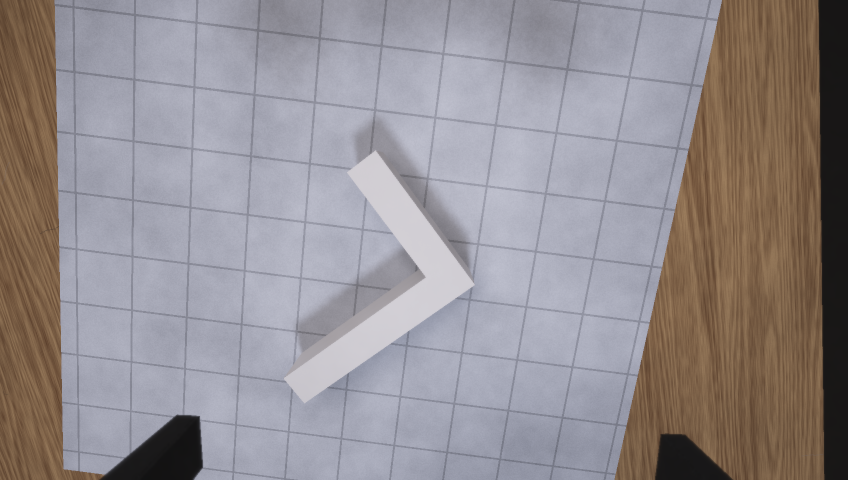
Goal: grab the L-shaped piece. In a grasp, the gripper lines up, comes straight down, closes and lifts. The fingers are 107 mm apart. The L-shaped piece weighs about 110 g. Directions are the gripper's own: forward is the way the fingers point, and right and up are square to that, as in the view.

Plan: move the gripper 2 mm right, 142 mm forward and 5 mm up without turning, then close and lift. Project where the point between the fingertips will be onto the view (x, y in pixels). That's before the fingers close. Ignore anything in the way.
(435, 276)

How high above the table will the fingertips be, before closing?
28 mm

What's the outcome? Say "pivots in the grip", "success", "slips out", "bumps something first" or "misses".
success

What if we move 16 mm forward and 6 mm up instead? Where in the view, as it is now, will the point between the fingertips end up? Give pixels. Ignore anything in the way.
(429, 391)

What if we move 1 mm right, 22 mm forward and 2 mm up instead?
(433, 393)

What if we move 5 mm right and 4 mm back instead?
(448, 461)

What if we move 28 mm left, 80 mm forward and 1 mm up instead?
(363, 323)

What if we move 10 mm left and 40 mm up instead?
(388, 284)

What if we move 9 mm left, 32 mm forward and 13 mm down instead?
(398, 420)

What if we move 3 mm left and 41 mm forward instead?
(421, 369)

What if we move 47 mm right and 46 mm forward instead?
(569, 367)
